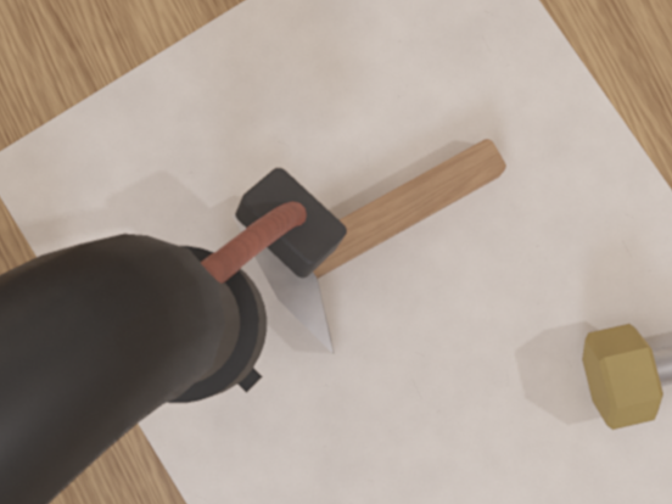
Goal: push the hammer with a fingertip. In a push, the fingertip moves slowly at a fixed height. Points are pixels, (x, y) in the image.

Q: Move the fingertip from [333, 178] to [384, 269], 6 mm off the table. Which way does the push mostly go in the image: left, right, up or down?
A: down

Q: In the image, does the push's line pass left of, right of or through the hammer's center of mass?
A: Right of it

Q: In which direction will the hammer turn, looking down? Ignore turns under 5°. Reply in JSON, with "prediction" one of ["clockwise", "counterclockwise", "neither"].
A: {"prediction": "clockwise"}
